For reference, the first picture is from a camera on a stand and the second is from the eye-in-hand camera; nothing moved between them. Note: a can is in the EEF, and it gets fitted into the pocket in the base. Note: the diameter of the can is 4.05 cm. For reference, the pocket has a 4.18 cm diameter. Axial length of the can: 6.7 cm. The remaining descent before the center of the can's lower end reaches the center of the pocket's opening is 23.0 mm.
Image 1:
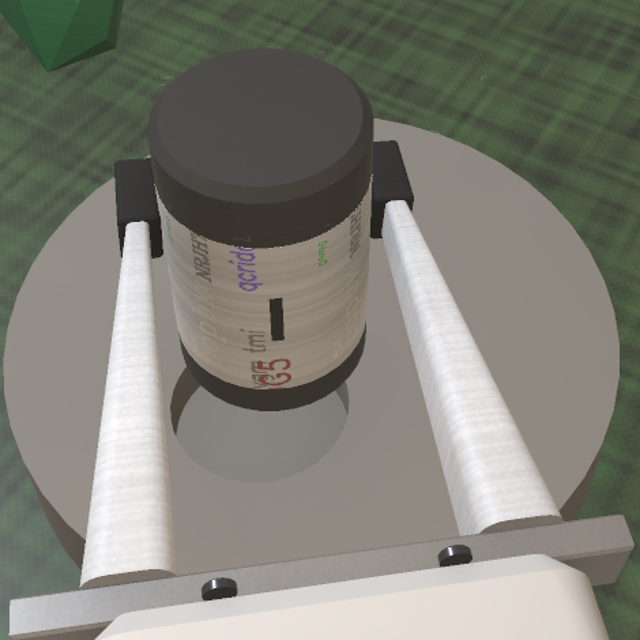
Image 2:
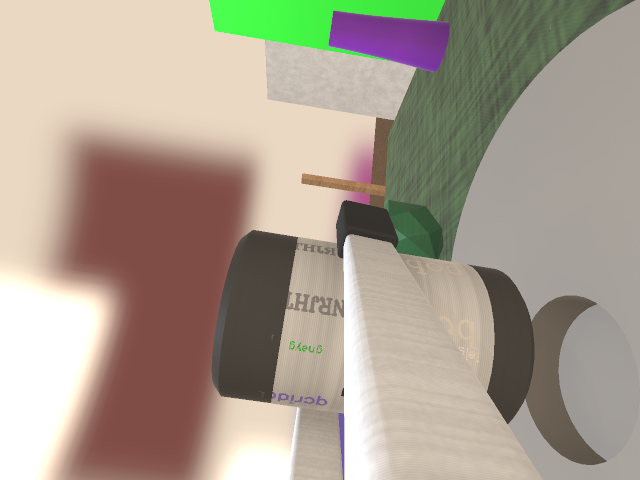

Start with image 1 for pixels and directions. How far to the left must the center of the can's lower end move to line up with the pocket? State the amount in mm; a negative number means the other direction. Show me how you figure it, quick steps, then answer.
Leading end at (273, 337), pocket at (260, 402)
Gap along the axis ≈ 23.0 mm
Pushed straight in, it lands at (278, 396)
Its miss has a component of 19.2 px to the right
Scale that way ≈ 4.28 px/mm
Offset = 19.2 / 4.28 = 4.5 mm
So: 4.5
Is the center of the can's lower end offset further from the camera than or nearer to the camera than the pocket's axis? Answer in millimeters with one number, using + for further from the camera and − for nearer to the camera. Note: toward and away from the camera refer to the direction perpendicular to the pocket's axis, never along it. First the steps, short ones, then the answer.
Image 1: leading end at (273, 337), pocket at (260, 402)
Image 2: leading end at (489, 346), pocket at (568, 373)
Let g be the gap along the axis, d the offset away from image 1's camera, and s the offset to the right in image 1
s ≈ 4.5 mm
In image 1 it looks 13.5 mm out along the axis: 0.55 g + 0.83 d - 0.01 s = 13.5
In image 2 it looks 16.9 mm out along the axis: 0.8 g + 0.43 d - 0.42 s = 16.9
Solving: g = 22.9 mm, d = 1.2 mm
So: 1.2
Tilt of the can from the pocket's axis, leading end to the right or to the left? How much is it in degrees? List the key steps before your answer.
Leading end at (273, 337)
50 mm back along its center line: (264, 178)
If it were straight, that would be at (260, 179)
The difference has a component of 3.8 px to the right
At about 5.32 px/mm, that's 3.8 / 5.32 = 0.7 mm
Its back end leans asin(0.7 / 50) = 1° that way, so its leading end points to the left
So: 1° left
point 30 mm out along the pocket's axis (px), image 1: (251, 324)
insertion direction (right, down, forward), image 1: [0.00, 0.69, 0.72]
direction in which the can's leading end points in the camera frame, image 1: [-0.02, 0.69, 0.72]
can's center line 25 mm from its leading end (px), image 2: (395, 332)
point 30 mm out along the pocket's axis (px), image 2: (458, 358)
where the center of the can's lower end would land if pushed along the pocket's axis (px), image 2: (574, 358)
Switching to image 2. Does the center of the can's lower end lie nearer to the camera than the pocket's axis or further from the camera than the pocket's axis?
nearer
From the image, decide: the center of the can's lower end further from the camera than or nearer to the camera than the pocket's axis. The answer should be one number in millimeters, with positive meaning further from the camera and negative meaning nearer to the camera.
-2.3
